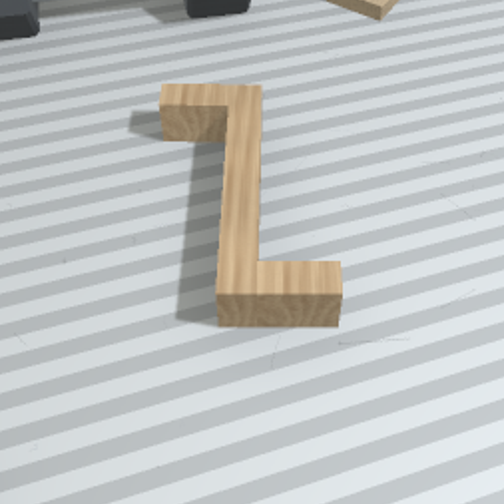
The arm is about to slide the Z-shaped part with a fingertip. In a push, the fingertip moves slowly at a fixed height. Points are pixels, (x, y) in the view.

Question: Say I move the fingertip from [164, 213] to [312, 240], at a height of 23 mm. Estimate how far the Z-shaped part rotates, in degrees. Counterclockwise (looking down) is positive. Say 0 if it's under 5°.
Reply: 29
